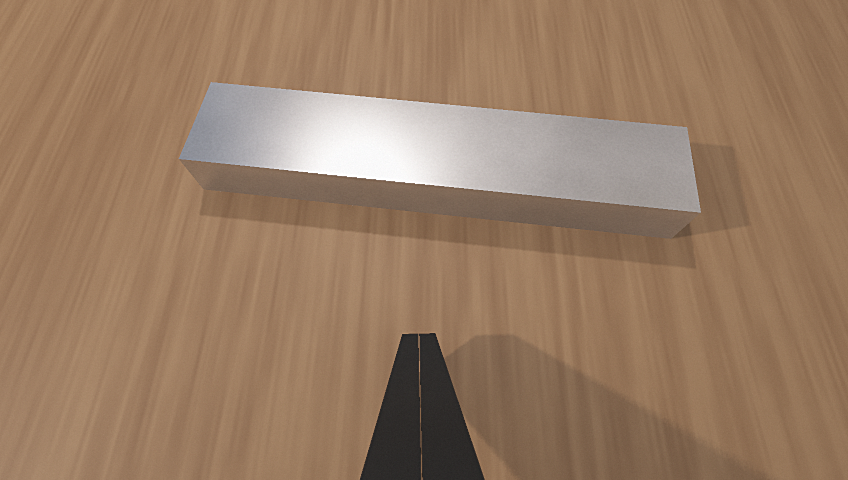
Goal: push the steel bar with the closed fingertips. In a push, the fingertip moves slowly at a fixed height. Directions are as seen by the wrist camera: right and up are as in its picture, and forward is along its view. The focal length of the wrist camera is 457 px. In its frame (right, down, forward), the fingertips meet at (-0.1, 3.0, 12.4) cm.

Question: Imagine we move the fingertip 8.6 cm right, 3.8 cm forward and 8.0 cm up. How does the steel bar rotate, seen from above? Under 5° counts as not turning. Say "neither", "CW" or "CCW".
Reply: CCW
